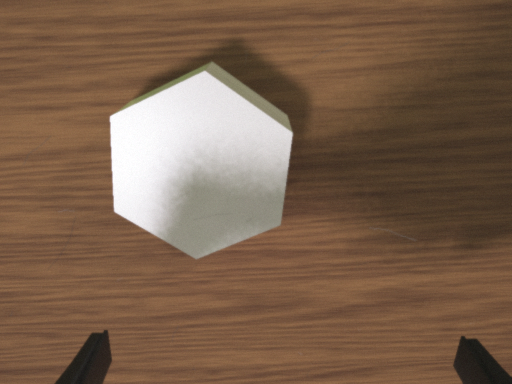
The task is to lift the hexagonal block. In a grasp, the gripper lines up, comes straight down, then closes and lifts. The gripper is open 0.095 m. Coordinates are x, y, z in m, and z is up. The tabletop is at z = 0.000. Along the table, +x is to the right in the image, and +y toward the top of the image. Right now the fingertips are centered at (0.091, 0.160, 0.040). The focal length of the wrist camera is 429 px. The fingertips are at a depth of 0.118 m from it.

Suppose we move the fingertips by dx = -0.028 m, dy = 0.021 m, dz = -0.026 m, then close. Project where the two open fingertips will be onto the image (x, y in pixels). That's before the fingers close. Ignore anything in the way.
(35, 231) and (342, 237)

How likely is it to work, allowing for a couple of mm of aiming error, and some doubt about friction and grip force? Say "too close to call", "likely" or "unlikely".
too close to call
